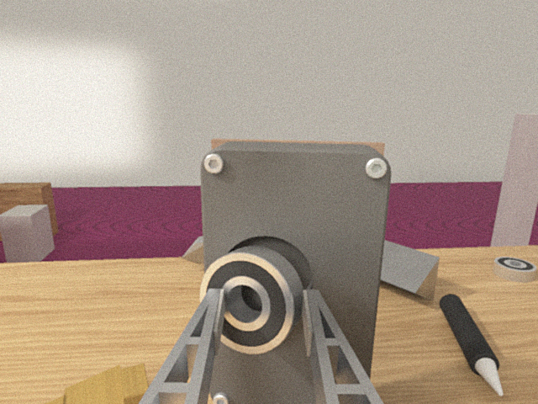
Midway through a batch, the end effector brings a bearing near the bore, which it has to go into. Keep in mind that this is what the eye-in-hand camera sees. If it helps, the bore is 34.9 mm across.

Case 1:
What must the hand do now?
Tilt the bearing's tail end 18° to the right and 5° further from the camera, pivoting on its leading end. Move the bearing 1.7 mm to the right and 2.0 mm nearer to the camera. Then push it straight in.
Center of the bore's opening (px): (265, 280)
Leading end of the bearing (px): (257, 293)
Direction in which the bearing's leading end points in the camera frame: [0.37, -0.12, 0.92]
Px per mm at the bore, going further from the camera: 2.4
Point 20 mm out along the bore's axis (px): (259, 307)
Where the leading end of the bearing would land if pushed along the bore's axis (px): (260, 283)
